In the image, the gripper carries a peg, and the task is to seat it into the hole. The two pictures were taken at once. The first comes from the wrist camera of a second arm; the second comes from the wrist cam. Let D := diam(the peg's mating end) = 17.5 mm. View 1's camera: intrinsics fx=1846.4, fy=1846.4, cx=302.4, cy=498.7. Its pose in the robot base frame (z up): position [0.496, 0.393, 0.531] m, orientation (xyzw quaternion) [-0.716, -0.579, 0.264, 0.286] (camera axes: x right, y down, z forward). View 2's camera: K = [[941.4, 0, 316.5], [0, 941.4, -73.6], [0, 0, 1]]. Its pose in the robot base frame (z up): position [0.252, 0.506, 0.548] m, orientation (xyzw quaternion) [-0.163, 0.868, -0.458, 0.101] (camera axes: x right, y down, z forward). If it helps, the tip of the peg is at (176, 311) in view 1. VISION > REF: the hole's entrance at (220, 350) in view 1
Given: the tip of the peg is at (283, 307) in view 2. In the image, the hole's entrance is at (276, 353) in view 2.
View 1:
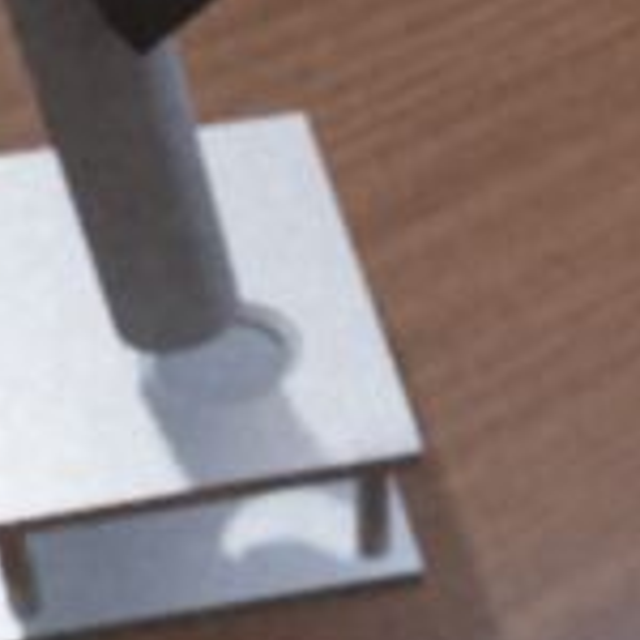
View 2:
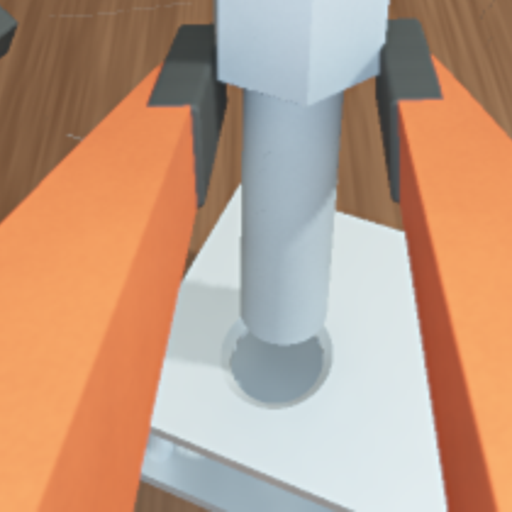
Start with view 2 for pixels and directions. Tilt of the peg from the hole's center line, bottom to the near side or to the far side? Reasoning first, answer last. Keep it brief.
Bottom at (283, 307)
50 mm back along its center line: (292, 106)
If it were straight, that would be at (270, 130)
The difference has a component of 23.0 px to the far side
At about 4.22 px/mm, that's 23.0 / 4.22 = 5.5 mm
Its tail end leans asin(5.5 / 50) = 6° that way, so its bottom points to the near side
So: Near side
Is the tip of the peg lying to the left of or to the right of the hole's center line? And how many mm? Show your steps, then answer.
Bottom at (283, 307), hole at (276, 353)
Gap along the axis ≈ 8.0 mm
Pushed straight in, it lands at (285, 330)
Its miss has a component of 10.5 px right
Scale that way ≈ 4.97 px/mm
Offset = 10.5 / 4.97 = 2.1 mm
So: Right, 2.1 mm
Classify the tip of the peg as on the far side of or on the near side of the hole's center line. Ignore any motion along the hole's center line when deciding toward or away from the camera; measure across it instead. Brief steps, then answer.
View 2: bottom at (283, 307), hole at (276, 353)
View 1: bottom at (176, 311), hole at (220, 350)
Let g be the gap along the axis, d the offset away from view 2's camera, and s the offset to the right in view 2
s ≈ 2.1 mm
In view 2 it looks 8.2 mm out along the axis: 0.53 g + 0.85 d - 0.01 s = 8.2
In view 1 it looks 5.6 mm out along the axis: 0.77 g - 0.35 d + 0.53 s = 5.6
Solving: g = 8.0 mm, d = 4.7 mm
So: Far side
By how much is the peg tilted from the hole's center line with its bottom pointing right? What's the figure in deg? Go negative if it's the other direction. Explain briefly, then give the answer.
Bottom at (283, 307)
50 mm back along its center line: (292, 106)
If it were straight, that would be at (270, 130)
The difference has a component of 24.6 px right
At about 5.81 px/mm, that's 24.6 / 5.81 = 4.2 mm
Its tail end leans asin(4.2 / 50) = 5° that way, so its bottom points left
So: -5
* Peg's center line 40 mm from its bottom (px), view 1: (97, 46)
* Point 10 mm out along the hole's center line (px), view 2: (274, 324)
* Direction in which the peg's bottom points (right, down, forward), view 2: [-0.05, 0.89, 0.46]
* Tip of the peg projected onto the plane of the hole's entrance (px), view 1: (182, 358)
